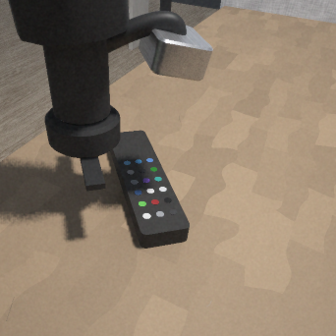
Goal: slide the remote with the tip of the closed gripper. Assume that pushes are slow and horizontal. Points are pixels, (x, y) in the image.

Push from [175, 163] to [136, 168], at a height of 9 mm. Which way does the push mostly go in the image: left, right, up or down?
left

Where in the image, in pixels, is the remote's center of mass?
[143, 180]

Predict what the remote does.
It slides, and turns counterclockwise by about 15° (seen from above).
